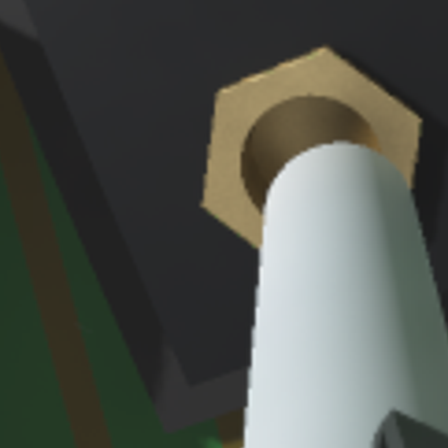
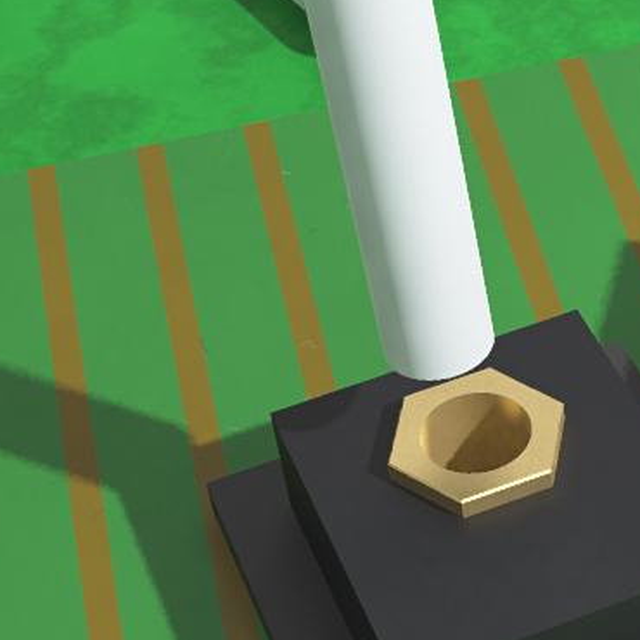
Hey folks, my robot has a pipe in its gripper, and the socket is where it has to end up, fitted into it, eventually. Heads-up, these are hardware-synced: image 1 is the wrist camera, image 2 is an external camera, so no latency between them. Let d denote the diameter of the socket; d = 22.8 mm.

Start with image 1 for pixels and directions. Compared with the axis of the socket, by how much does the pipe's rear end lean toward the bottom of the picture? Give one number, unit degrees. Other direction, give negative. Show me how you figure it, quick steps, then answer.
Tip at (339, 214)
50 mm back along its center line: (349, 328)
If it were straight, that would be at (327, 305)
The difference has a component of 22.9 px toward the bottom of the picture
At about 8.11 px/mm, that's 22.9 / 8.11 = 2.8 mm
Its rear end leans asin(2.8 / 50) = 3° that way, so its tip points toward the top of the picture
Answer: 3
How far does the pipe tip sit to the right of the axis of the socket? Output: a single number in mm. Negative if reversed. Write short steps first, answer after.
Tip at (339, 214), socket at (311, 164)
Gap along the axis ≈ 22.2 mm
Pushed straight in, it lands at (343, 185)
Its miss has a component of 33.0 px right
Scale that way ≈ 6.23 px/mm
Offset = 33.0 / 6.23 = 5.3 mm
Answer: 5.3
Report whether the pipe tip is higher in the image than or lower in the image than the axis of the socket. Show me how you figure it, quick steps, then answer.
Tip at (339, 214), socket at (311, 164)
Gap along the axis ≈ 22.2 mm
Pushed straight in, it lands at (343, 185)
Its miss has a component of 20.4 px toward the bottom of the picture
Scale that way ≈ 6.06 px/mm
Offset = 20.4 / 6.06 = 3.4 mm
Answer: lower
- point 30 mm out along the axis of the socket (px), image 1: (301, 203)
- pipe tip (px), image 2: (438, 343)
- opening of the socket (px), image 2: (475, 432)
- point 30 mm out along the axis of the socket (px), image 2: (461, 324)
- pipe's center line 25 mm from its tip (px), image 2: (418, 243)
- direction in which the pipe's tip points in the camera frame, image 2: [0.12, 0.74, 0.66]
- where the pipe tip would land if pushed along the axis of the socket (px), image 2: (450, 421)
